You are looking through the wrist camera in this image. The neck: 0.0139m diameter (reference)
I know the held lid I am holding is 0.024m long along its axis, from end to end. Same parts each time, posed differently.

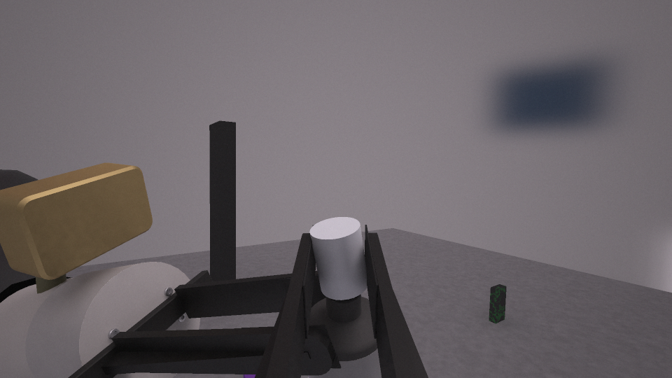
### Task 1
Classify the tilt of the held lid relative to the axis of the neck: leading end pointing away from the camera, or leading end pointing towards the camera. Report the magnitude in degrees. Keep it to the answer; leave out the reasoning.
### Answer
1° towards

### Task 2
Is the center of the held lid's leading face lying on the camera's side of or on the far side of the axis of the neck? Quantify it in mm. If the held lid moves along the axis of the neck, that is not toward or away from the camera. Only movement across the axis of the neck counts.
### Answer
1.7 mm to the camera's side

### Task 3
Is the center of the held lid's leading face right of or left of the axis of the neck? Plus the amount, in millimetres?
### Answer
0.7 mm right
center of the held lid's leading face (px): (344, 285)
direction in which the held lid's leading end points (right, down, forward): [0.15, 0.94, 0.30]
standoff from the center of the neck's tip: 4.0 mm

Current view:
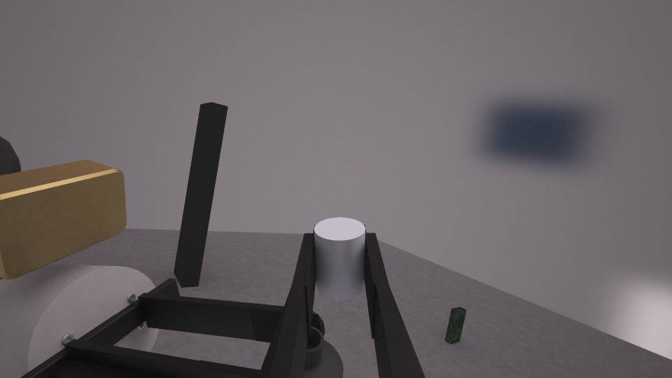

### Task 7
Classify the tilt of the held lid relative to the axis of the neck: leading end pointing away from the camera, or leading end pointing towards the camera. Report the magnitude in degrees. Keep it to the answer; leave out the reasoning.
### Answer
1° away

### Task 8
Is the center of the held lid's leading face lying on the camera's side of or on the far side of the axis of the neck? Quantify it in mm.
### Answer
3.1 mm to the far side

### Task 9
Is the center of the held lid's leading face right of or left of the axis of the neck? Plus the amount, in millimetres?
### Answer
10.2 mm right
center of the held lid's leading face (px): (340, 285)
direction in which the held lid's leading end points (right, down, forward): [0.01, 0.94, 0.34]
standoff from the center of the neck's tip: 24.3 mm

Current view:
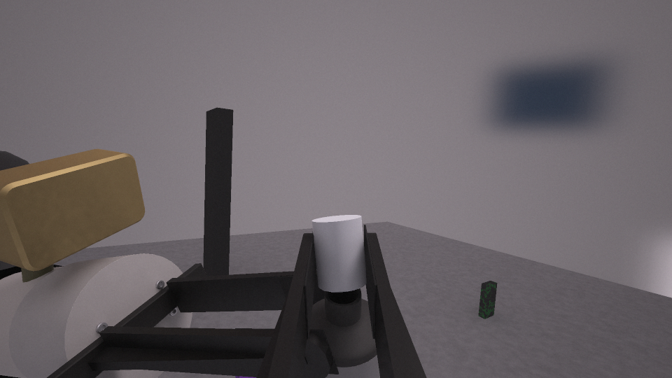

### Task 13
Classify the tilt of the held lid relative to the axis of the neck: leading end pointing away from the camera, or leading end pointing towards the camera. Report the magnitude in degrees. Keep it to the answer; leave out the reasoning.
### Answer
19° towards

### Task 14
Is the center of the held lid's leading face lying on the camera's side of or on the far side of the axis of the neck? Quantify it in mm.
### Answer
0.0 mm

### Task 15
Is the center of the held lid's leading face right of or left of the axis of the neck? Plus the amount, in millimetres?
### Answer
0.1 mm left
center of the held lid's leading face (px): (342, 283)
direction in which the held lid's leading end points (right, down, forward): [0.09, 1.00, 0.02]
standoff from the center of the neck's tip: 4.5 mm

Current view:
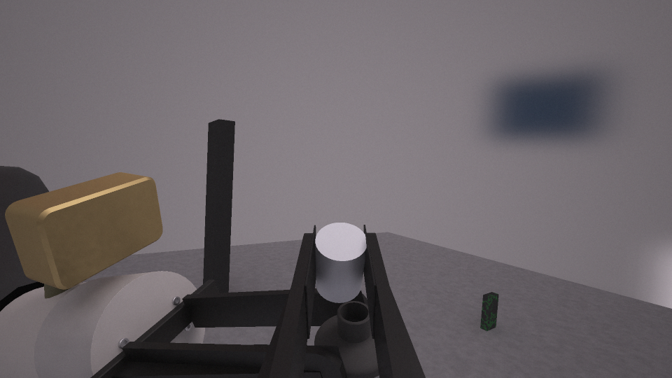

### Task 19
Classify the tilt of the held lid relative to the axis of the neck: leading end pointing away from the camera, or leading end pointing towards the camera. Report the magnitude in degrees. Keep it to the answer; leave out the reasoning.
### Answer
19° away

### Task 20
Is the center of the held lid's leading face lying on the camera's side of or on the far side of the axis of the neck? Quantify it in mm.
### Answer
2.0 mm to the far side

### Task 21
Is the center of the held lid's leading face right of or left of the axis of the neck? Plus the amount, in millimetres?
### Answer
6.2 mm left
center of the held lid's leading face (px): (338, 282)
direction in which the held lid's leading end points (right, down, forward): [-0.03, 0.79, 0.61]
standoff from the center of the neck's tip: 12.2 mm

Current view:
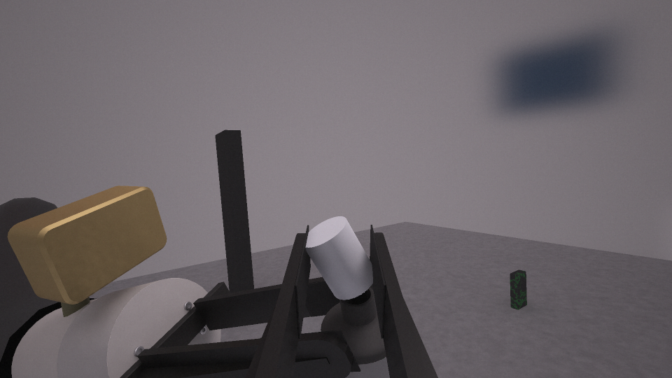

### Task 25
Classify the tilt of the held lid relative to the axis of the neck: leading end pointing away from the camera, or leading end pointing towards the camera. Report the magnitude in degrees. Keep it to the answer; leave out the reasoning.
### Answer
1° towards

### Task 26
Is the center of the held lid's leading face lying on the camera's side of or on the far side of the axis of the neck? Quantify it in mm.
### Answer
2.2 mm to the camera's side
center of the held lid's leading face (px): (354, 282)
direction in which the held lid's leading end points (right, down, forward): [0.47, 0.84, 0.28]
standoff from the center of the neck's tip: 7.5 mm

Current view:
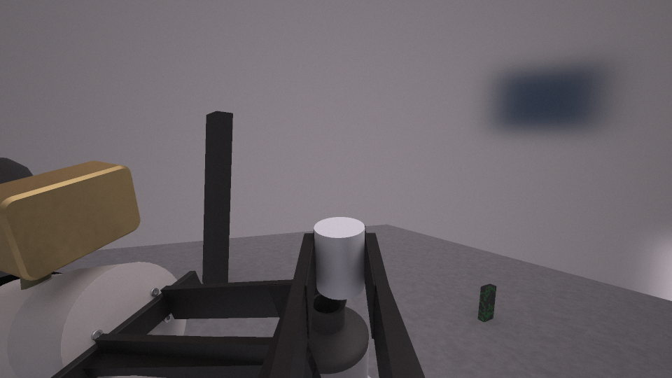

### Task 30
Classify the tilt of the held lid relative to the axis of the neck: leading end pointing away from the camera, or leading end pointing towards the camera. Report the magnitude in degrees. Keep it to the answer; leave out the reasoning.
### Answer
3° towards

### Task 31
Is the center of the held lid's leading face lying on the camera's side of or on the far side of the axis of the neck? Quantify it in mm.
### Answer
0.5 mm to the camera's side

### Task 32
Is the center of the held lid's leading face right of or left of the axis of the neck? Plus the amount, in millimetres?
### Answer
5.3 mm right
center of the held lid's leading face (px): (340, 285)
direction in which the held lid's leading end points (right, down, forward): [0.02, 0.95, 0.30]
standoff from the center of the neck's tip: 8.5 mm

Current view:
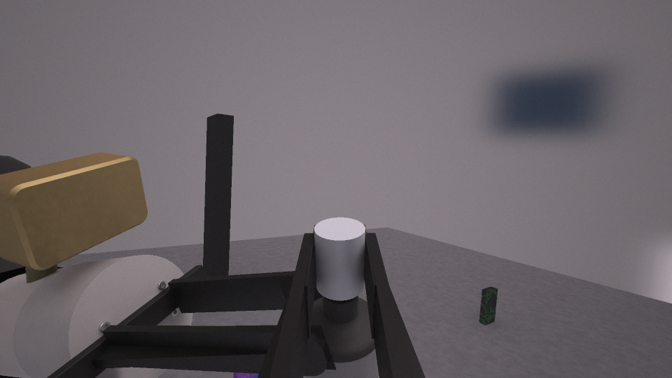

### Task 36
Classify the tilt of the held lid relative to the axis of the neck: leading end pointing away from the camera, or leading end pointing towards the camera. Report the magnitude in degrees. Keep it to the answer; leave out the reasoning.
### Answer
0°

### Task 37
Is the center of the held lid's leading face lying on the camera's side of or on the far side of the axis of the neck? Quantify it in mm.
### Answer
0.0 mm

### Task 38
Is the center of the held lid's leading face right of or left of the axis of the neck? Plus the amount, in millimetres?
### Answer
0.0 mm
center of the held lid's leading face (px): (340, 285)
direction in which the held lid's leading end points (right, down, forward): [0.01, 0.94, 0.34]
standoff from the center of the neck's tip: 2.8 mm

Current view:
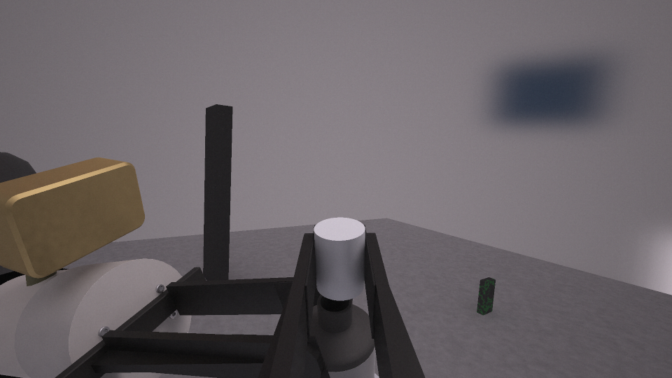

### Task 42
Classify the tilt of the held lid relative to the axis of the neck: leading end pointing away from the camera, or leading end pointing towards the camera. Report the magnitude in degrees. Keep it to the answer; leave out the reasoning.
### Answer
2° towards

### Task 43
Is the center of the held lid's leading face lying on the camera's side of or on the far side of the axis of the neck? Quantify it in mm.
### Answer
0.1 mm to the camera's side

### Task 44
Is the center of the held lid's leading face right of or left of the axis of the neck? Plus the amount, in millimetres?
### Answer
2.3 mm right
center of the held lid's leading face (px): (340, 285)
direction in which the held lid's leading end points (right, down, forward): [0.02, 0.94, 0.34]
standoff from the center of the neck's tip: 7.6 mm
